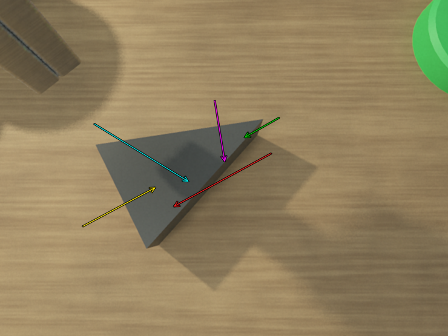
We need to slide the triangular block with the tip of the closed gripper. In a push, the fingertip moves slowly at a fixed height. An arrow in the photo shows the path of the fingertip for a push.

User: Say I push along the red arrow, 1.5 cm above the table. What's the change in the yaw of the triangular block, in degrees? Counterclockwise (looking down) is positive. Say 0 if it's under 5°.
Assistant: -7
